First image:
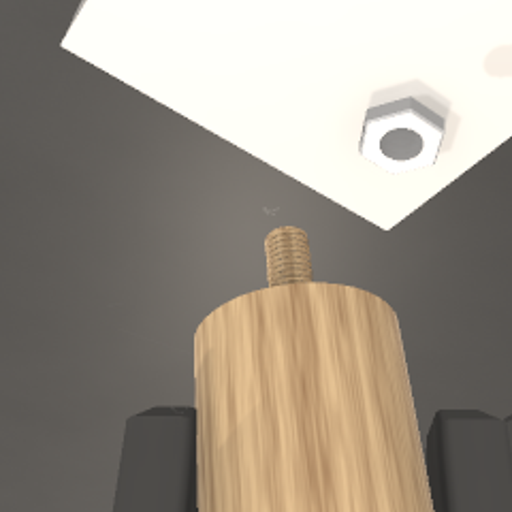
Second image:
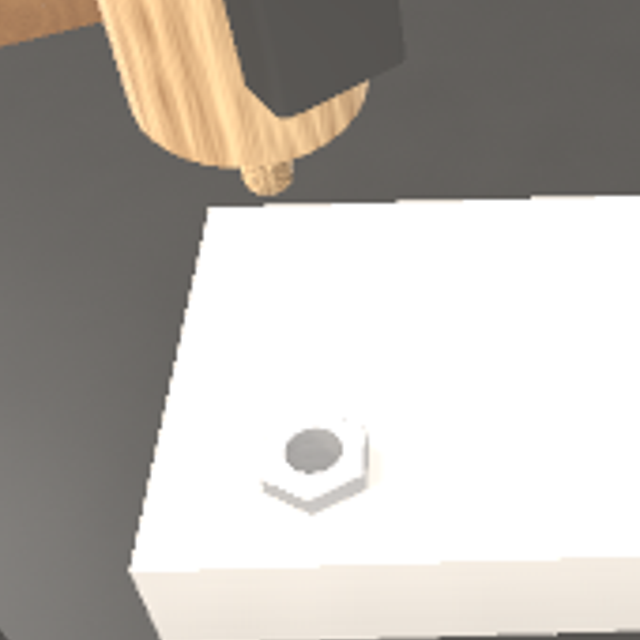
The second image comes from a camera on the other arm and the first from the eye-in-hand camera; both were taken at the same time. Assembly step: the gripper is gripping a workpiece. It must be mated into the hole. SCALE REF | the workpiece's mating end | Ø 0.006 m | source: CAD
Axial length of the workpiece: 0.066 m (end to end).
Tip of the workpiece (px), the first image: (286, 238)
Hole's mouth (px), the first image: (401, 144)
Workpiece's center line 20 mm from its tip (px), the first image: (300, 370)
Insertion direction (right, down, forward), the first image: [0.07, -0.75, 0.65]
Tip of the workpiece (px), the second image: (268, 177)
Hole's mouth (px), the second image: (313, 450)
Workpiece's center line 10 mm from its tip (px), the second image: (256, 116)
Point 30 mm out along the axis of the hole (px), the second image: (277, 276)
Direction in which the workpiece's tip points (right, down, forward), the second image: [-0.04, 0.52, 0.85]
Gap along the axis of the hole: 29.4 mm
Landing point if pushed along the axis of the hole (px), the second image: (302, 347)
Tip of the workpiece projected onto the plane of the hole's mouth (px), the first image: (303, 101)
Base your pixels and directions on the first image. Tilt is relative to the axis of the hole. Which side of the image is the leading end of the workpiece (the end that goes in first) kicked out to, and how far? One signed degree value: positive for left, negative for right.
10°
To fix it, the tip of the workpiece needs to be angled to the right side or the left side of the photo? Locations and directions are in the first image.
It needs to be angled to the right side.
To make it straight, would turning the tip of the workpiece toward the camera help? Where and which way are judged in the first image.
No
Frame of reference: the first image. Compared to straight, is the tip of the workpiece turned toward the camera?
Yes
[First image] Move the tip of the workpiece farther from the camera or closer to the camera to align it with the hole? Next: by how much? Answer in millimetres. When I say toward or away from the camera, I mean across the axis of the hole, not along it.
8.4 mm farther
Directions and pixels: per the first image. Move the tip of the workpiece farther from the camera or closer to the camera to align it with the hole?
Farther
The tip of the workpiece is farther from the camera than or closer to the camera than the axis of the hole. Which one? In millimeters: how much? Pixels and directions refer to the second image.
18.5 mm farther
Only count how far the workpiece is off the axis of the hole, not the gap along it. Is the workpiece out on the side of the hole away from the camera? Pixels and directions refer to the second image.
Yes
